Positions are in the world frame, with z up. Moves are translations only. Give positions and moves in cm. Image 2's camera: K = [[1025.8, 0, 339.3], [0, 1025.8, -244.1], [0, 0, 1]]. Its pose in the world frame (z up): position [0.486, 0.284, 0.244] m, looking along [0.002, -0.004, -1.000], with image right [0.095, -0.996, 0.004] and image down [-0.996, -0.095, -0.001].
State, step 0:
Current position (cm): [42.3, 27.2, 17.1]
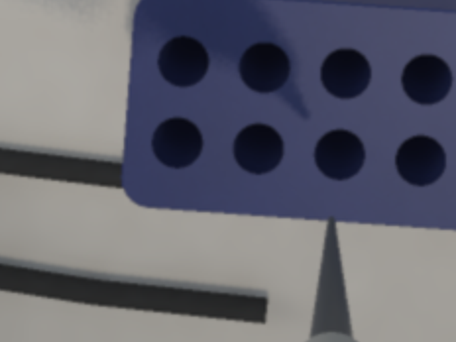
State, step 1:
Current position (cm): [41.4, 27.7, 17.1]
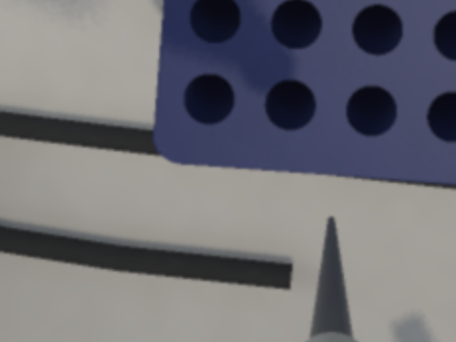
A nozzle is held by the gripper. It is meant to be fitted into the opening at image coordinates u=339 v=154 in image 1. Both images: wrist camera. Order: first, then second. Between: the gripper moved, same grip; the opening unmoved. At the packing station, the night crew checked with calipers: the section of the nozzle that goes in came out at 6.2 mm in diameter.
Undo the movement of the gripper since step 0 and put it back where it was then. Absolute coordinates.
[42.3, 27.2, 17.1]
